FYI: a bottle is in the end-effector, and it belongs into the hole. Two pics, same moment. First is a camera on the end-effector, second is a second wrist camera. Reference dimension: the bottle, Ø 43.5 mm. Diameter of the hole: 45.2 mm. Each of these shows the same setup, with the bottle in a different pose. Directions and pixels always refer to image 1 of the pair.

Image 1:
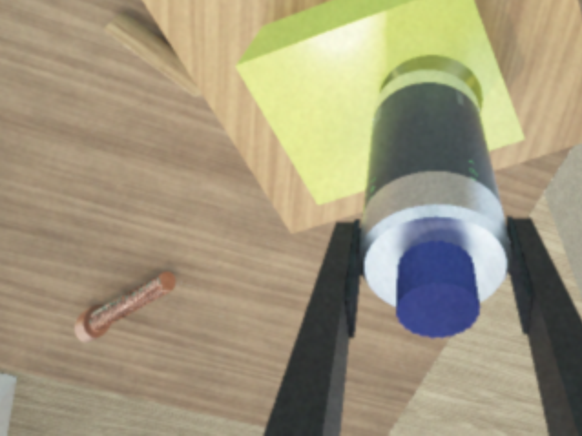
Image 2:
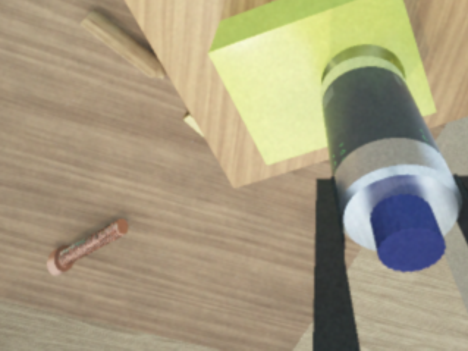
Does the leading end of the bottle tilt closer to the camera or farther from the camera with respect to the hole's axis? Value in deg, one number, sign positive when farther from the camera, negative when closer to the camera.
-3

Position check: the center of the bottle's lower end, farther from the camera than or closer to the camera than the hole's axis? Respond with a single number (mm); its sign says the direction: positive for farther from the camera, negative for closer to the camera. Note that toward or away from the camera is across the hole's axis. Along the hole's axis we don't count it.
-0.6
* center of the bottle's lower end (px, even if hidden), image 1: [426, 112]
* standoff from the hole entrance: 8.5 mm

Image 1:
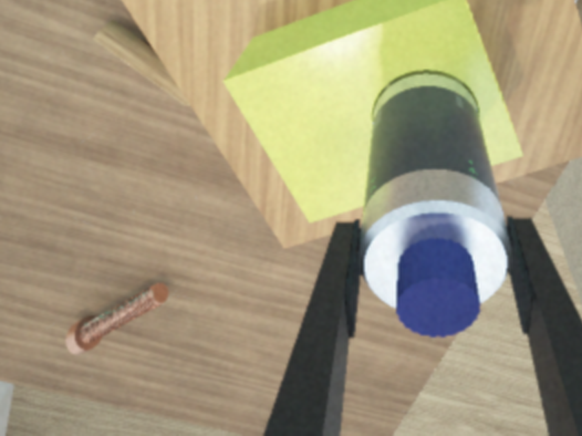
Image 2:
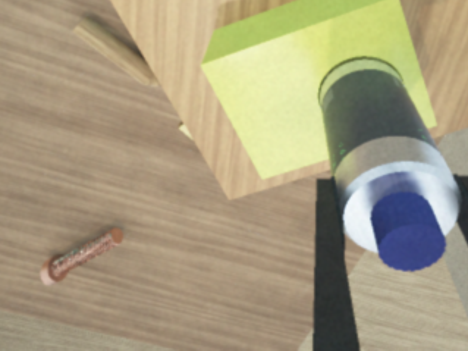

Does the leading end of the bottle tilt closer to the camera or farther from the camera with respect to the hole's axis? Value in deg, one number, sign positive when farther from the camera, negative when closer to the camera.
0

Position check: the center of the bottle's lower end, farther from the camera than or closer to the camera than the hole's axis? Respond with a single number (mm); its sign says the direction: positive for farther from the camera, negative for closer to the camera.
0.0
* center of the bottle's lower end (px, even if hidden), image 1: [425, 117]
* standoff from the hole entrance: 0.2 mm

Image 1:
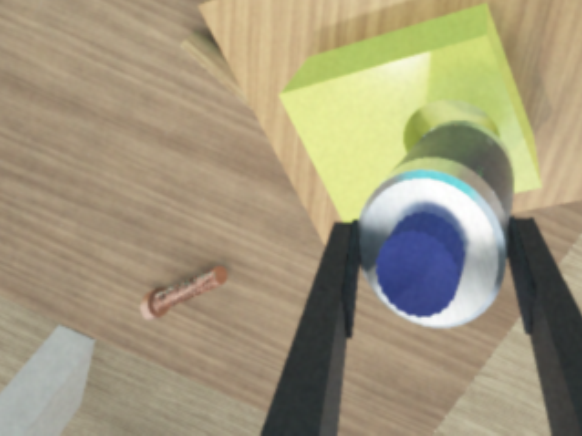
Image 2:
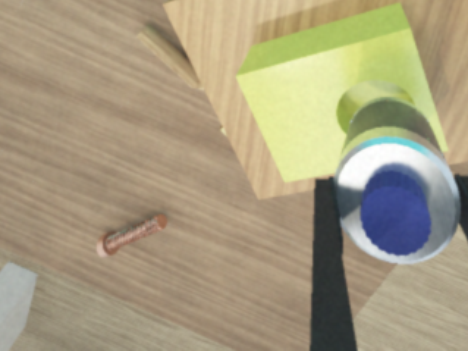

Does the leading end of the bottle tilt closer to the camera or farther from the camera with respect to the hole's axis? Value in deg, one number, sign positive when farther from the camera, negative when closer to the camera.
21

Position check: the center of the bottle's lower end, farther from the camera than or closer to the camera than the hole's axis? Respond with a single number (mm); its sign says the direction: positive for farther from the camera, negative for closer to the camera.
-0.3
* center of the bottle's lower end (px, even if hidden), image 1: [462, 170]
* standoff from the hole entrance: 18.9 mm
